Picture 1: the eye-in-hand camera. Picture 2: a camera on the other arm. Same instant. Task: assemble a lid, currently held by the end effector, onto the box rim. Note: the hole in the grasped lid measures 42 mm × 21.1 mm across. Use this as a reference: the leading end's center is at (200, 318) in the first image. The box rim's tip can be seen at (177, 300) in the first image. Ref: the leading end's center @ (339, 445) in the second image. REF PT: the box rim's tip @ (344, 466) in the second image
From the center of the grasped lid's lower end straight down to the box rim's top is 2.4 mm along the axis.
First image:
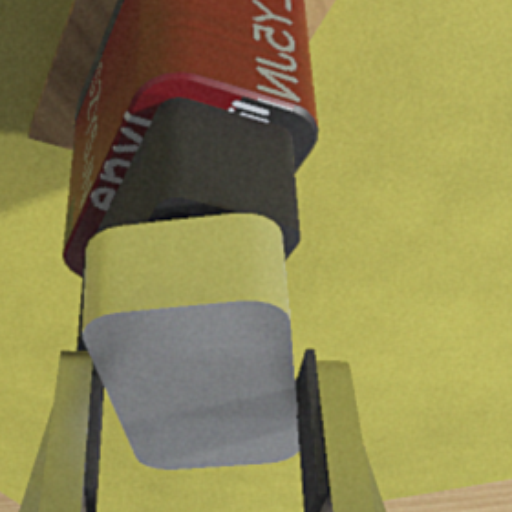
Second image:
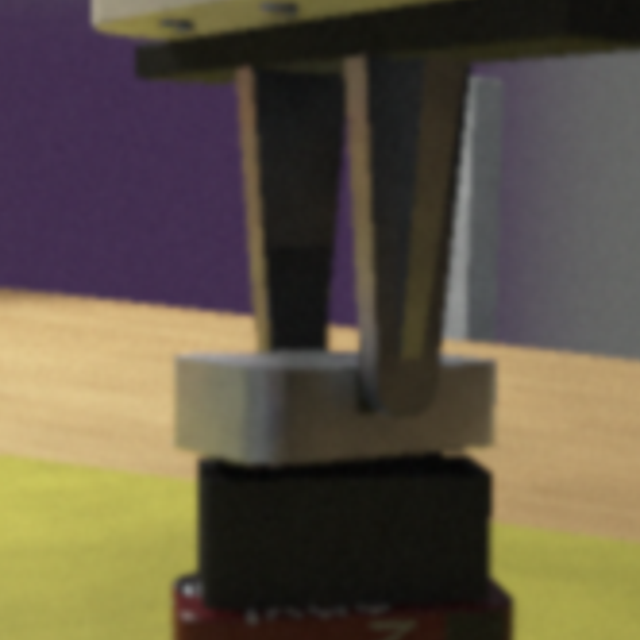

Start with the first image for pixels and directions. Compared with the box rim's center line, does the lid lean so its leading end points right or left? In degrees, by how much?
1° left
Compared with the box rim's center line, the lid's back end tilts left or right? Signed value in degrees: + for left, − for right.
-1
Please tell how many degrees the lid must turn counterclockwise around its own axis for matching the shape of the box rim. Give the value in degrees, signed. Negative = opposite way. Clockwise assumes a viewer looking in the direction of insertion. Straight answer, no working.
-30
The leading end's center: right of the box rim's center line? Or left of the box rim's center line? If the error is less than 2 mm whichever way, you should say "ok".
right
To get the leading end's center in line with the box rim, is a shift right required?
no
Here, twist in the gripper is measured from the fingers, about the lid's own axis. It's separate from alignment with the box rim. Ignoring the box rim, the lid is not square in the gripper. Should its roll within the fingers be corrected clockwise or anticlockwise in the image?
Clockwise
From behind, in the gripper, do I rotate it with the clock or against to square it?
with
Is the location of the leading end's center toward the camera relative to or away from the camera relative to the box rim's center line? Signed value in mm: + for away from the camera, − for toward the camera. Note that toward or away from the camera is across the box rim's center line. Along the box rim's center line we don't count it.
1.0
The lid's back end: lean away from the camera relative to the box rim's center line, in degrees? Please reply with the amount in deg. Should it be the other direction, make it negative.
2
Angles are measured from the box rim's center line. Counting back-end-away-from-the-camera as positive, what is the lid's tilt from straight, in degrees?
2 degrees
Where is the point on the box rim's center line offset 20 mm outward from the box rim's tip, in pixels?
(176, 424)
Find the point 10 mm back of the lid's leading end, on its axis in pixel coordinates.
(202, 380)
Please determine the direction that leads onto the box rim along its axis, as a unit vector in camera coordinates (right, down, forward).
[0.04, -0.83, 0.56]
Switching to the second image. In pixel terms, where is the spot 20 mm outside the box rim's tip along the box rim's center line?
(346, 328)
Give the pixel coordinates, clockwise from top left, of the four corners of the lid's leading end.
(157, 445), (402, 428), (509, 446), (261, 468)
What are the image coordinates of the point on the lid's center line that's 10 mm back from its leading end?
(341, 378)
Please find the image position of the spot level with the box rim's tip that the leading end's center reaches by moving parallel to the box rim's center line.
(339, 462)
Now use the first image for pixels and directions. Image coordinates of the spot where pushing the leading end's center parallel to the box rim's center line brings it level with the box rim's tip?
(199, 305)
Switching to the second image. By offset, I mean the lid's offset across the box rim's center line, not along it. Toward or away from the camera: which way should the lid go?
Toward the camera
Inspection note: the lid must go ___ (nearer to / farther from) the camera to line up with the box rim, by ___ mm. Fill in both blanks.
Nearer to, 3.2 mm
